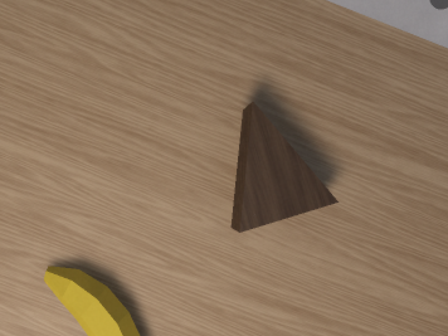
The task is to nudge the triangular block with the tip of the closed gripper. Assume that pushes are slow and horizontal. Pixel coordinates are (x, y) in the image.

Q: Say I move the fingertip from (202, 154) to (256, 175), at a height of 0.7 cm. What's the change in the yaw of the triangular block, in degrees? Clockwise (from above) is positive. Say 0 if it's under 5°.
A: 0

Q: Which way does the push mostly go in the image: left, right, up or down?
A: right
